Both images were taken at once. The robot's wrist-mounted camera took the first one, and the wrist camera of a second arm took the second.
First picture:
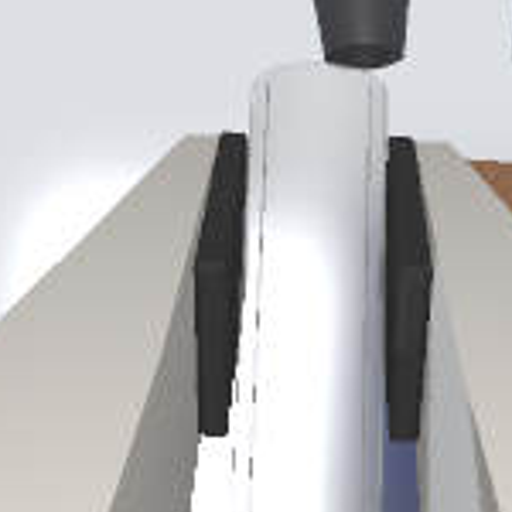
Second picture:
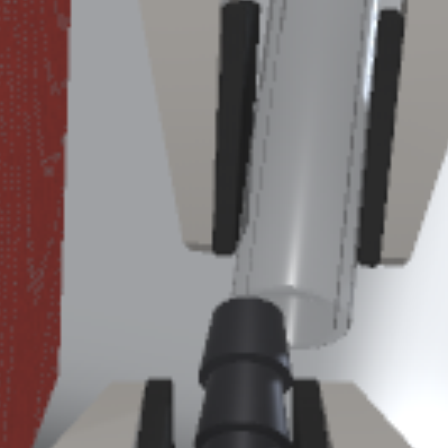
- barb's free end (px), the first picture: (364, 57)
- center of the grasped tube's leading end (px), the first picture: (319, 89)
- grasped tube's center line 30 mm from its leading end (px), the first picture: (308, 416)
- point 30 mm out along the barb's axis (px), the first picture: (382, 393)
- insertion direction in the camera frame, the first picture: [-0.04, -0.98, 0.18]
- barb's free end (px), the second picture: (248, 318)
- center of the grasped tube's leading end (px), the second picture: (289, 320)
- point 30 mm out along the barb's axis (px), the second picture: (257, 93)
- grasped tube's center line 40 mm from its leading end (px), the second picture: (323, 11)
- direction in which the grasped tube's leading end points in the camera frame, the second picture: [-0.11, 0.93, -0.35]
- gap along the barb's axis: 1.9 mm
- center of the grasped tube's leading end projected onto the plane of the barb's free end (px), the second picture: (289, 336)
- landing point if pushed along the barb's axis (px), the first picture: (318, 69)

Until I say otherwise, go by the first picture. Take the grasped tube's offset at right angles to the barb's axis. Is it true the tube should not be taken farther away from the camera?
Yes

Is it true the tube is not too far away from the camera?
No

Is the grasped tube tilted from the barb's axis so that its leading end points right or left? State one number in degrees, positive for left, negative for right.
-4.0

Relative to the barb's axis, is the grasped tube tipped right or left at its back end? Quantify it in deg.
left, 4.0 deg

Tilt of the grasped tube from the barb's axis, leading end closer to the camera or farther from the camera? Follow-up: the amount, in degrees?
farther, 5.9 deg

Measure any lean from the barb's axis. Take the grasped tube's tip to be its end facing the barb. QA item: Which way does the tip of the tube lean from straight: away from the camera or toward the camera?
The tip leans 5.9° away from the camera.

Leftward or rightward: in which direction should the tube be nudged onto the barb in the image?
Rightward

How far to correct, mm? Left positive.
-4.3 mm

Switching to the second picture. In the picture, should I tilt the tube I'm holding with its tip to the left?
No

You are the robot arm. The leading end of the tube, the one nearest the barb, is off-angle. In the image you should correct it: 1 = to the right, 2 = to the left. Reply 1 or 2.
1
